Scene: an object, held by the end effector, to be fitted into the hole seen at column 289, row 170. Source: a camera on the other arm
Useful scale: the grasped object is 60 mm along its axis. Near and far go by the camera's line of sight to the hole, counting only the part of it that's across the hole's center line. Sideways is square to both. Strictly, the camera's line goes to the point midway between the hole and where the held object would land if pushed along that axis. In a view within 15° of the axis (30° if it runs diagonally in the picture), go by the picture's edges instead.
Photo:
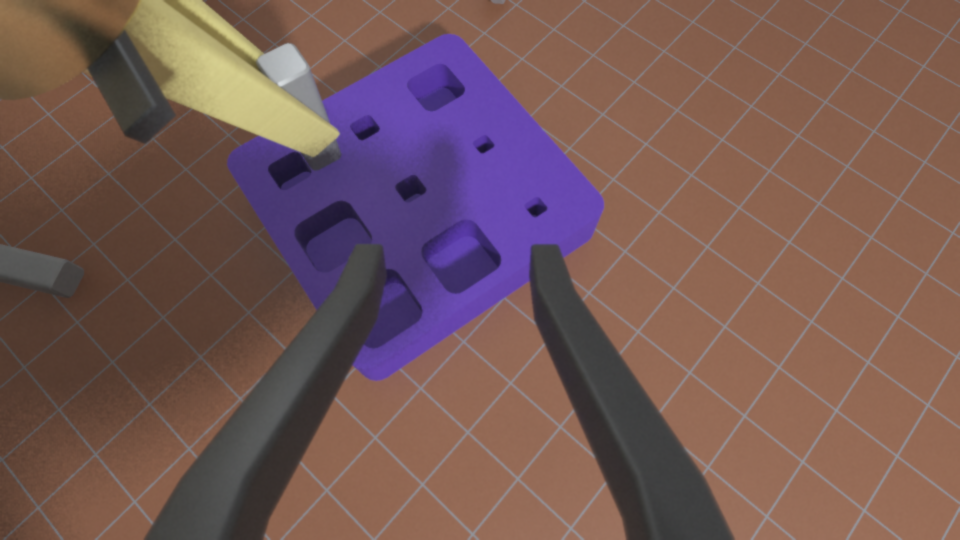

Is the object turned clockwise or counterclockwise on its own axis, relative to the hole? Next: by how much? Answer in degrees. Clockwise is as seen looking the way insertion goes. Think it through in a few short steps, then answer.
Across its tip, its midline runs from (307, 160) to (334, 146)
Matched to the hole, that would run from (308, 160) to (333, 146)
So it's rolled about 1° clockwise
Answer: Clockwise, 1°
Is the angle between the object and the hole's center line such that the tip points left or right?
Left
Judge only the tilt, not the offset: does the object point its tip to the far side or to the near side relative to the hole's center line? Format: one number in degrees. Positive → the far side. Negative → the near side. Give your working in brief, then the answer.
If it were straight, the object would be seen about 36° from end-on
It's seen about 33° from end-on
Its upper end leans 36 - 33 = 3° to the near side, so its tip points to the far side
Answer: 3
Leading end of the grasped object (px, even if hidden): (321, 153)
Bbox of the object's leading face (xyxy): [300, 135, 341, 171]
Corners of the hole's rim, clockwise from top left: (265, 167), (296, 149), (314, 174), (282, 192)
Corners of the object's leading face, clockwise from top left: (300, 149), (326, 135), (341, 157), (315, 171)
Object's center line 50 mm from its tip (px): (289, 81)
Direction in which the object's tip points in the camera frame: [-0.04, 0.33, 0.94]
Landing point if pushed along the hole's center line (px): (322, 155)
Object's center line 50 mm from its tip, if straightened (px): (283, 77)
